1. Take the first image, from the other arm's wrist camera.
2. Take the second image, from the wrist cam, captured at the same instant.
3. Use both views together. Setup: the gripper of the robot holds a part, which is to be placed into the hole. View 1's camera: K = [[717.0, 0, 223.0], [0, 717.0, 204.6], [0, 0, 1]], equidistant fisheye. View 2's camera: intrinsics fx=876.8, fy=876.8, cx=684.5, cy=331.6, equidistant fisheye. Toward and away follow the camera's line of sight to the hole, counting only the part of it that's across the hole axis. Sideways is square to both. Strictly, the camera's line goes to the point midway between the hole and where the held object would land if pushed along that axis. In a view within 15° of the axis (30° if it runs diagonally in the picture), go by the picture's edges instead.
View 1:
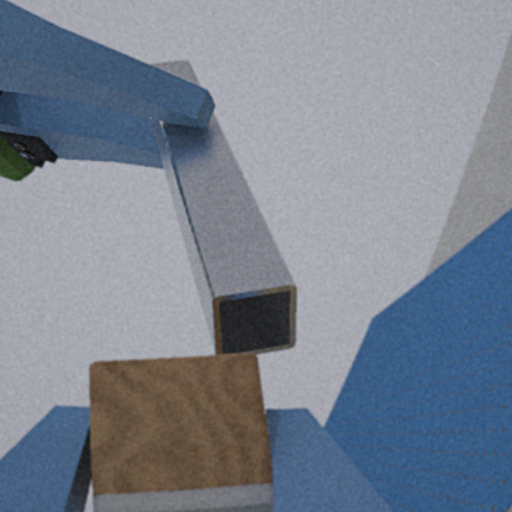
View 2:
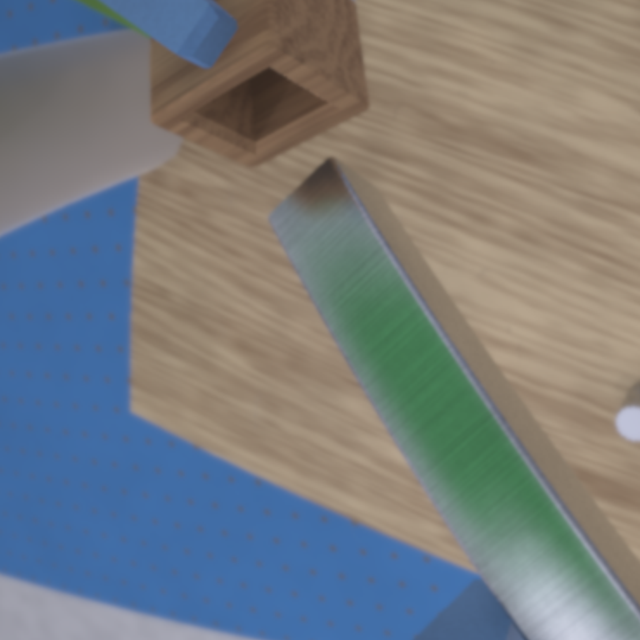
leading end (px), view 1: [255, 323]
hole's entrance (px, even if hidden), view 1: [172, 388]
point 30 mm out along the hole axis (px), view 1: [161, 240]
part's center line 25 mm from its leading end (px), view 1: [227, 247]
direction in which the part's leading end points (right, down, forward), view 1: [0.19, 0.50, -0.85]
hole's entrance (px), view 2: [261, 114]
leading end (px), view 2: [324, 203]
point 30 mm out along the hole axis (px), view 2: [283, 294]
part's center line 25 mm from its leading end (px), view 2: [390, 313]
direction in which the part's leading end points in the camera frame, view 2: [-0.60, -0.73, 0.33]
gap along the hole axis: 10.9 mm
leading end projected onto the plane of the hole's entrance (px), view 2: [316, 145]
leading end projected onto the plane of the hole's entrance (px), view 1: [263, 380]
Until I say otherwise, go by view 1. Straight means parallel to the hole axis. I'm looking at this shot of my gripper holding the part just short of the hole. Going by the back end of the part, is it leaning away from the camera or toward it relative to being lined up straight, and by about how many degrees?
Away from the camera, 23.0°
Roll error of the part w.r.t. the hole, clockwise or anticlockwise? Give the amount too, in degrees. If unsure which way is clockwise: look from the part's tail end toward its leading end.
3.3° clockwise
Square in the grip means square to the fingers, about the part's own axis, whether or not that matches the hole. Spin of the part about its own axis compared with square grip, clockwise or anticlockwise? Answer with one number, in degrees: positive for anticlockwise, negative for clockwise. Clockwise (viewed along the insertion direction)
17.7
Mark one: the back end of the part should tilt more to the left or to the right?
right
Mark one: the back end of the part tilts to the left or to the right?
left
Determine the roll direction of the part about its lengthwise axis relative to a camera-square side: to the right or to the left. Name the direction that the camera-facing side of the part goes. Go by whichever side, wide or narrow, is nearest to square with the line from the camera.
right
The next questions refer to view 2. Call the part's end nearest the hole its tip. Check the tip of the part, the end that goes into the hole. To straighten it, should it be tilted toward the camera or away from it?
Toward the camera
